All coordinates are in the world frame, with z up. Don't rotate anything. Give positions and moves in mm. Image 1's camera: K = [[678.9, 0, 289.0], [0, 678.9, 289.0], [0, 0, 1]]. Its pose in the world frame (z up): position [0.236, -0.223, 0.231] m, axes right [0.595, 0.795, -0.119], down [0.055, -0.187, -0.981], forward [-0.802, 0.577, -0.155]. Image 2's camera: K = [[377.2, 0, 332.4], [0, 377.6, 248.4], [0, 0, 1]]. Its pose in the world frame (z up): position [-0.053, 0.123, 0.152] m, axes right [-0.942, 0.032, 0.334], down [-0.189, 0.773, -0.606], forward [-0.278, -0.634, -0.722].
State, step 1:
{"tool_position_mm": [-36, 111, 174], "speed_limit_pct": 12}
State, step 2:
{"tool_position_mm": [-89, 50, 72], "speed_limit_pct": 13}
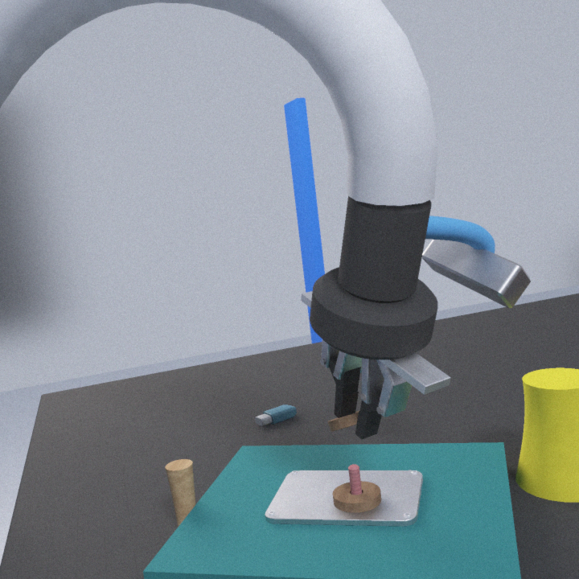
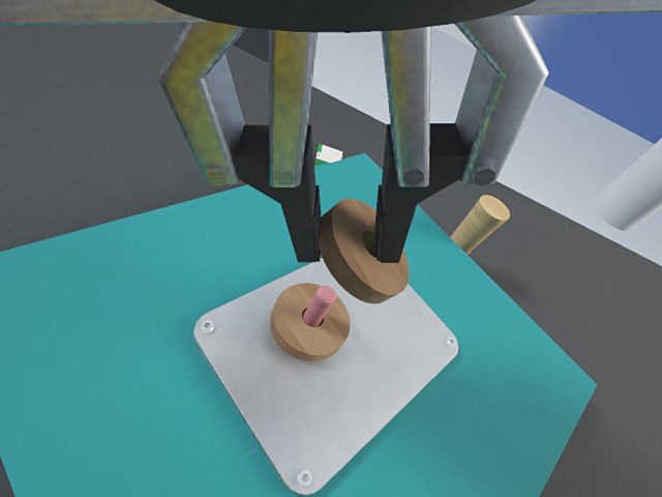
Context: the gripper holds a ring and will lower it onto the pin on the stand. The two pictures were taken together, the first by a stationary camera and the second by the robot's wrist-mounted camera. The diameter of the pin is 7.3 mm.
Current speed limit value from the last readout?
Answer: 13%
